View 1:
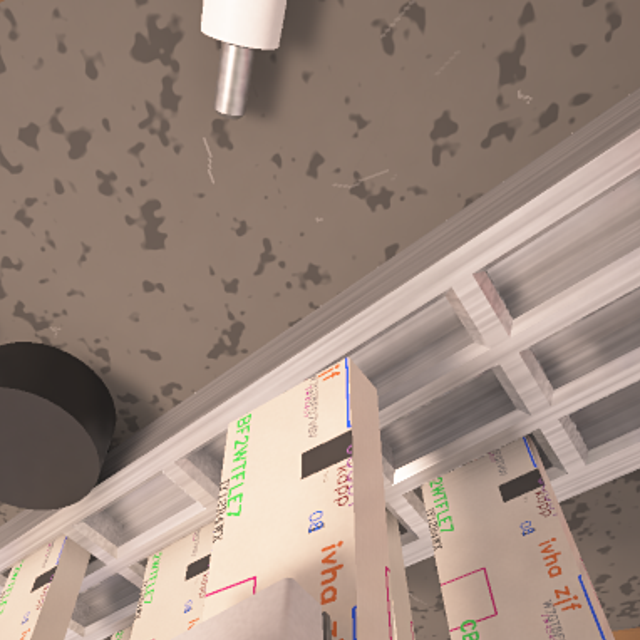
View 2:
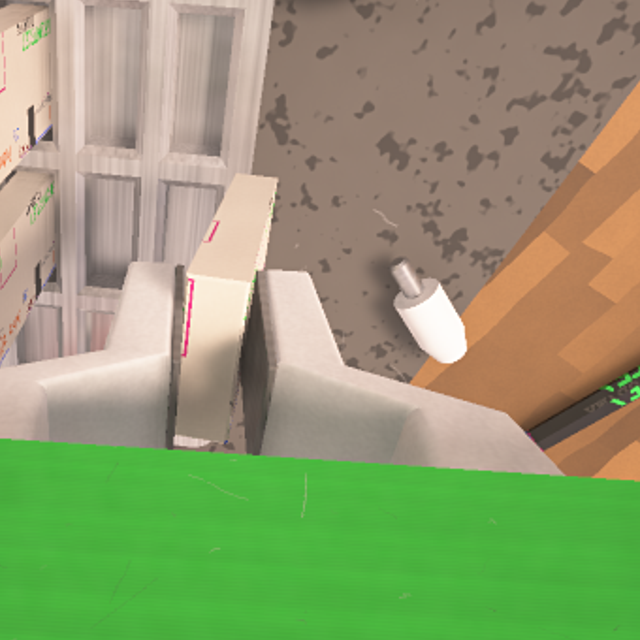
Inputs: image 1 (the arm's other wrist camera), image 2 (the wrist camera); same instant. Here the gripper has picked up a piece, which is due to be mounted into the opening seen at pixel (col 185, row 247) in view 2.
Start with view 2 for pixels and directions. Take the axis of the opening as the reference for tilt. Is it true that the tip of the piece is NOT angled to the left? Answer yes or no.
yes
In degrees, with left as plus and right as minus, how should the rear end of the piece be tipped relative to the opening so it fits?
-5°
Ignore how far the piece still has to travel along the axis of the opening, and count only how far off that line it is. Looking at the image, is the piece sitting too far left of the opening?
No
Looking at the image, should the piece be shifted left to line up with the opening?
Yes
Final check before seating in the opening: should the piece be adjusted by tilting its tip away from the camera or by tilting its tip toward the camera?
It should be adjusted by tilting its tip 5° toward the camera.
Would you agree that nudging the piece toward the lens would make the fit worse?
Yes
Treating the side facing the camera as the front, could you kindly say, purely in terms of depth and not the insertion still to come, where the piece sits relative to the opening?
In front of it
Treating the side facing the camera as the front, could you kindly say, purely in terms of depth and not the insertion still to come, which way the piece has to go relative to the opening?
Toward the back
